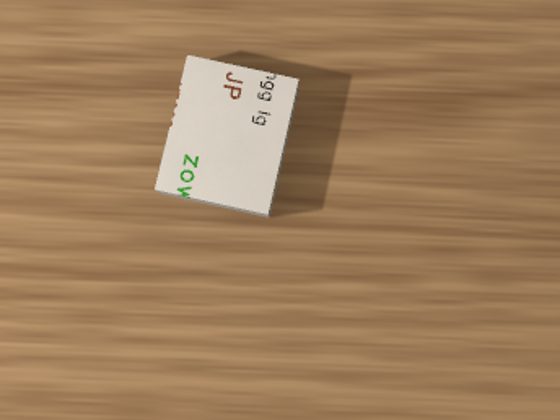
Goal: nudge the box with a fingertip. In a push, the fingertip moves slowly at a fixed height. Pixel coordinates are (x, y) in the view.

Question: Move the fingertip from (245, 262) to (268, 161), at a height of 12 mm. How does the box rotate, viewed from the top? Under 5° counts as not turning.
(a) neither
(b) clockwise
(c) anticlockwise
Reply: c

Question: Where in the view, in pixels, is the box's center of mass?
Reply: (228, 136)

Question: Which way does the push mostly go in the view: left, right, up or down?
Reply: up
